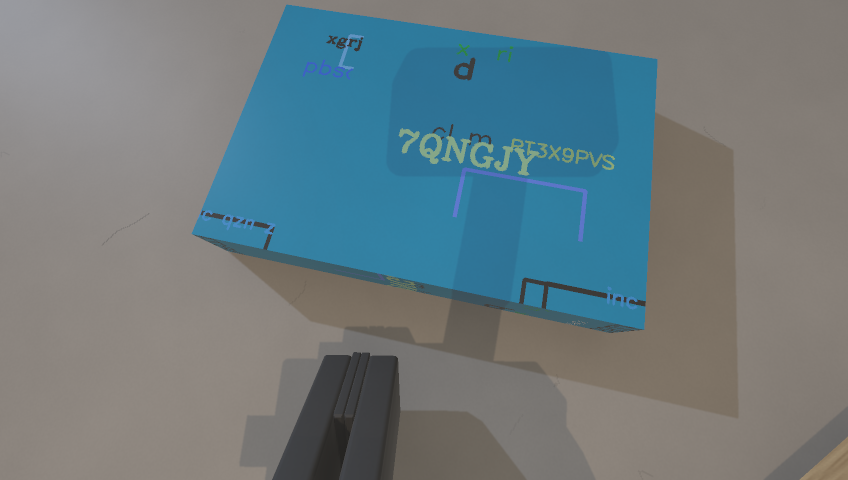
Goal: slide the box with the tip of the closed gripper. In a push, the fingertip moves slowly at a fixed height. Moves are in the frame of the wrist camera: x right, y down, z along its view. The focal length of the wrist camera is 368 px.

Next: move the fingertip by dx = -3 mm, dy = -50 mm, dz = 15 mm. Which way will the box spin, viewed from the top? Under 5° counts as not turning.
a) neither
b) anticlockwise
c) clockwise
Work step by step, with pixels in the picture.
The push goes from [364, 381] to [363, 222].
In the picture, it goes mostly up.
The center of mass is at [437, 157].
The push's line passes left of the center of mass.
Pushing up, left of the center of mass, turns it clockwise.
Answer: c
